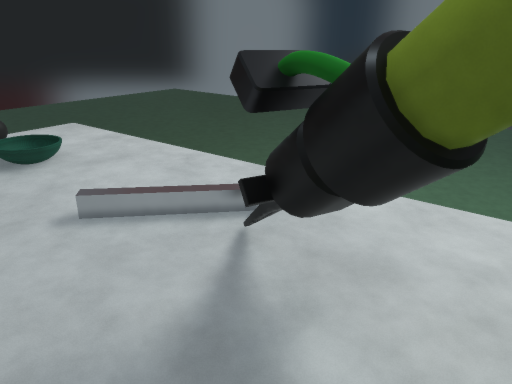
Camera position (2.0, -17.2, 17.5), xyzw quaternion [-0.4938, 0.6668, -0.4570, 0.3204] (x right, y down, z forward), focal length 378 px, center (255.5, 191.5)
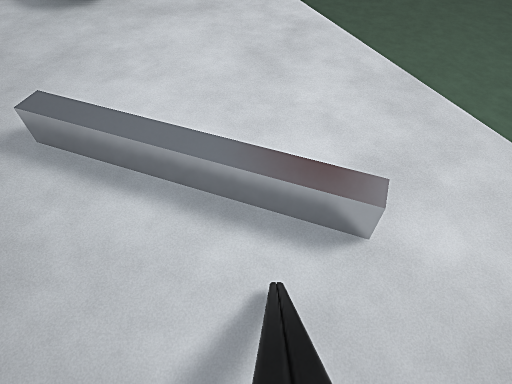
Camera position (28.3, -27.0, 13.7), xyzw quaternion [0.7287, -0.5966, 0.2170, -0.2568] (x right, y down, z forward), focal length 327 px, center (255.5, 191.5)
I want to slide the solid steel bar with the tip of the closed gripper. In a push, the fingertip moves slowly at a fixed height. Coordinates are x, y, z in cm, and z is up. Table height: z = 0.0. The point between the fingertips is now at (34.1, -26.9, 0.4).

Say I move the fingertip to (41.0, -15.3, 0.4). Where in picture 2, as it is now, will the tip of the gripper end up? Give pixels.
(101, 141)

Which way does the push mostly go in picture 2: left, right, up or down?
left

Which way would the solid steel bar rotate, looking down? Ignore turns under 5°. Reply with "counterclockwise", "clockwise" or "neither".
clockwise

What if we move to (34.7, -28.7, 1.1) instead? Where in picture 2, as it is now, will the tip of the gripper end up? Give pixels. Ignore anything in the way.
(323, 273)
